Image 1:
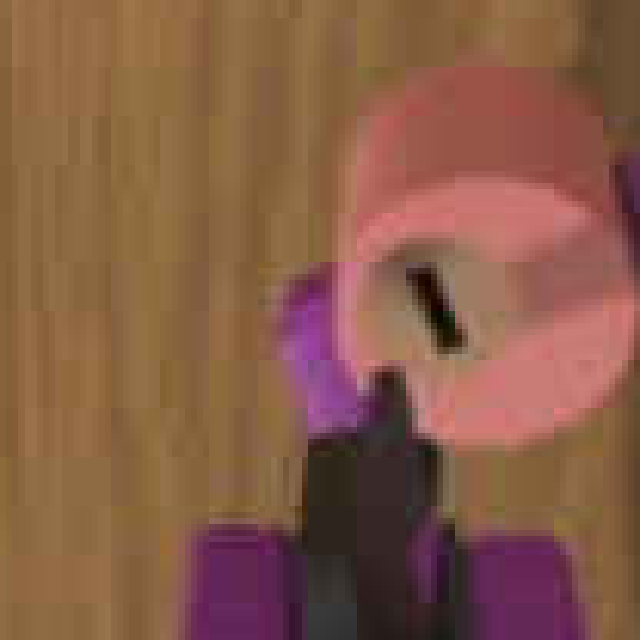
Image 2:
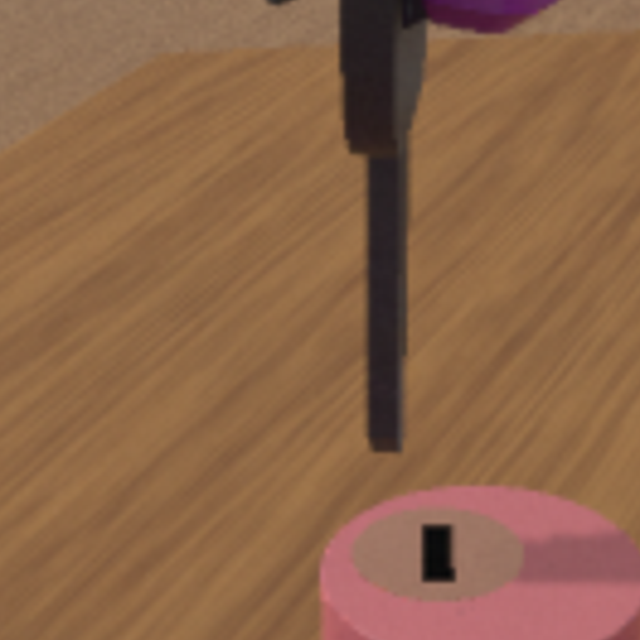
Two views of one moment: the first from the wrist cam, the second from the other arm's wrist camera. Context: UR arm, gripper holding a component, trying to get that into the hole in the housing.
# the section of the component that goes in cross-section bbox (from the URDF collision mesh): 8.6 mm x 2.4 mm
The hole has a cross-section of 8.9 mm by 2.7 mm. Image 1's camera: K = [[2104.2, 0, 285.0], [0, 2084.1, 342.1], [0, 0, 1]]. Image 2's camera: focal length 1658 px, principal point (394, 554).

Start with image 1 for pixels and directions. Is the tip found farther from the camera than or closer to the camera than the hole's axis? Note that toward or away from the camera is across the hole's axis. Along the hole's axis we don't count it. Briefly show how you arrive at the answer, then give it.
Image 1: tip at (391, 379), hole at (436, 309)
Image 2: tip at (387, 445), hole at (437, 552)
Let g be the gap along the axis, d the offset away from image 1's camera, and s the offset to the right in image 1
s ≈ -3.9 mm
In image 1 it looks 6.0 mm out along the axis: 0.45 g + 0.89 d + 0.02 s = 6.0
In image 2 it looks 8.7 mm out along the axis: 0.84 g - 0.51 d - 0.19 s = 8.7
Solving: g = 10.4 mm, d = 1.6 mm
Final answer: farther

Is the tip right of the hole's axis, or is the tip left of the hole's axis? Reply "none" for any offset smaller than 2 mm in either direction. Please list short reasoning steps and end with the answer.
Tip at (391, 379), hole at (436, 309)
Gap along the axis ≈ 10.5 mm
Pushed straight in, it lands at (393, 324)
Its miss has a component of 43.4 px left
Scale that way ≈ 11.14 px/mm
Offset = 43.4 / 11.14 = 3.9 mm
Final answer: left

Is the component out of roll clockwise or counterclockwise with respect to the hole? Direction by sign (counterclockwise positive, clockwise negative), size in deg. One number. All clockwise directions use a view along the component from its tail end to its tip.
-6
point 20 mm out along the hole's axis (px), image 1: (437, 418)
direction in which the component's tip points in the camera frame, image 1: [0.06, -0.45, 0.89]
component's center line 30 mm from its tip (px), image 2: (389, 78)
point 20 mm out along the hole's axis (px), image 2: (441, 338)
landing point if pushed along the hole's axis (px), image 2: (388, 552)
